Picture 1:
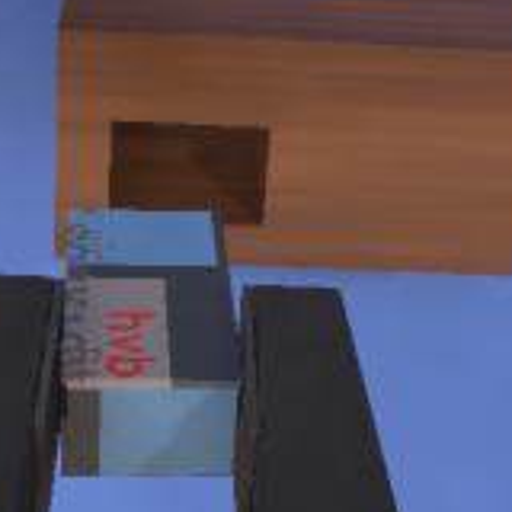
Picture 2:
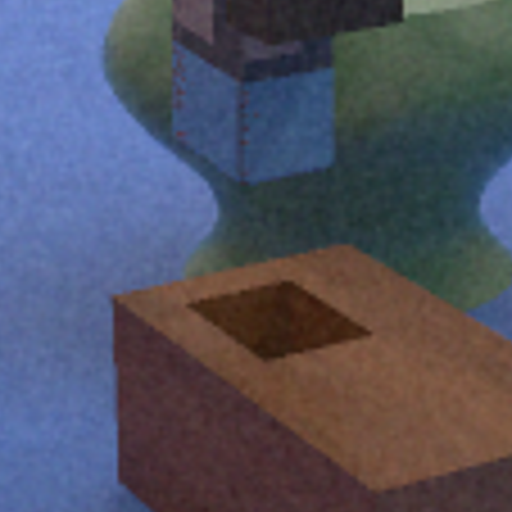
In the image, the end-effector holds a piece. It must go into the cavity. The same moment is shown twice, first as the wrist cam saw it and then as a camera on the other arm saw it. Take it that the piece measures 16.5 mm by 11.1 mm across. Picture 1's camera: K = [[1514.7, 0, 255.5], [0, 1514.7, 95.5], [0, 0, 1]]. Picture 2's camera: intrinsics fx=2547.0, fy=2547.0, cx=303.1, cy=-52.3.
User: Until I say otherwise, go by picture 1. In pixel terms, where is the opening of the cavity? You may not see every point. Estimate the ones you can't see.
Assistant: (188, 174)
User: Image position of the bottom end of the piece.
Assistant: (143, 251)
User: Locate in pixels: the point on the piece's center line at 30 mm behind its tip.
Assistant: (150, 421)
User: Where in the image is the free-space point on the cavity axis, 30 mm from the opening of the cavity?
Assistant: (186, 312)
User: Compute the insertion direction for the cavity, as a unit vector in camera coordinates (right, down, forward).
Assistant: [-0.04, -0.43, 0.90]
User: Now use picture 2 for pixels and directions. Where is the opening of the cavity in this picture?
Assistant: (278, 319)
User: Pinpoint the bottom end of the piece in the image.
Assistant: (251, 153)
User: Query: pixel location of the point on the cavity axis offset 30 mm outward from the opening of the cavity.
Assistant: (272, 58)
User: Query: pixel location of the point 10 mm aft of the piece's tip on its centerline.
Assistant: (251, 68)
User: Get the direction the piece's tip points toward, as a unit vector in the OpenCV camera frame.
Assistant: [-0.01, 0.96, 0.29]
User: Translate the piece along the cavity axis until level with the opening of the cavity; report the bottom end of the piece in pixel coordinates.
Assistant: (254, 305)
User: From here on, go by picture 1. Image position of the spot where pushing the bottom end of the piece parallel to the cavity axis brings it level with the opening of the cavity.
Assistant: (148, 174)
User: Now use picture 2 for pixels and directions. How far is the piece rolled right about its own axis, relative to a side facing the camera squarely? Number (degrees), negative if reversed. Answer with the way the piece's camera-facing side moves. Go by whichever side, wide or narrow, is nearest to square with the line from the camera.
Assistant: +28
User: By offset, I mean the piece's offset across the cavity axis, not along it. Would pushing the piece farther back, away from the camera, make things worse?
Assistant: Yes
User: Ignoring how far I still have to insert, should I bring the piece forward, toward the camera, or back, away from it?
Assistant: I should bring it forward.
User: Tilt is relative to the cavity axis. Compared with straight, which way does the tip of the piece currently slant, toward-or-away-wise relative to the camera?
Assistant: Away from the camera
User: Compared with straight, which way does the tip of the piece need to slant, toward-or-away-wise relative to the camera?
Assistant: Toward the camera
